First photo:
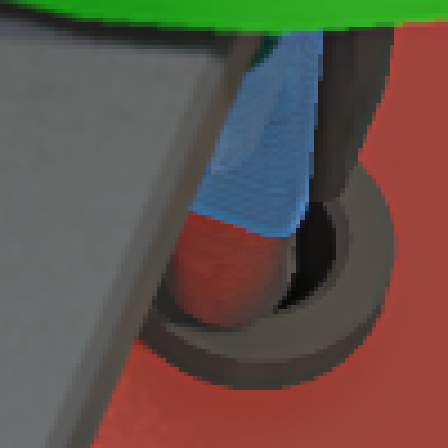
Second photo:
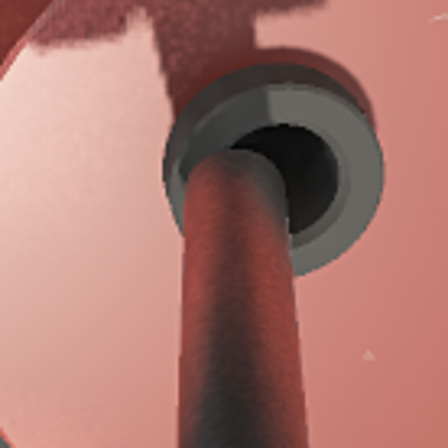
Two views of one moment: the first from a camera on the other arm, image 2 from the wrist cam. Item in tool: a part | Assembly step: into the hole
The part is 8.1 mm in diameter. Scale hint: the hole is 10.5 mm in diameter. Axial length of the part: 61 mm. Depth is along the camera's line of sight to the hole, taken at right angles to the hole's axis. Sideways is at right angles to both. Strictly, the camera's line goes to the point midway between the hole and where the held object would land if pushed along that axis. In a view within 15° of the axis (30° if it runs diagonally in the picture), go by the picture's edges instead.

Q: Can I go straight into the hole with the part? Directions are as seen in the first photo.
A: Not yet. Tilt the part's back end 3 degrees right and 9 degrees to the far side, pivoting on its tip. Move the part 1 mm right and 4 mm to the far side. Then guide it straight in.
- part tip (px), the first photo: (227, 266)
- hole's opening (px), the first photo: (256, 234)
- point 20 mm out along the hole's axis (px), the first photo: (293, 69)
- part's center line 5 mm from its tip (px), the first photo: (228, 237)
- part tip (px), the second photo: (235, 194)
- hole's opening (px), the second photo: (279, 186)
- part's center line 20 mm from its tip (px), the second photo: (239, 324)
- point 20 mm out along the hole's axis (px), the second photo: (335, 316)
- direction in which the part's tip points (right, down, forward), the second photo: [0.01, -0.29, 0.96]
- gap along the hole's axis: 2 mm
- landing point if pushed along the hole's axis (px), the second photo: (230, 183)
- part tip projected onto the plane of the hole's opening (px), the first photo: (224, 280)

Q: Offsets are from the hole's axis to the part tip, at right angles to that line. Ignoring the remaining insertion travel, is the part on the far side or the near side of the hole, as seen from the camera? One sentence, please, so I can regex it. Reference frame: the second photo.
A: It is on the near side.

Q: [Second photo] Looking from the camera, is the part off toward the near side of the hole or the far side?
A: Near side
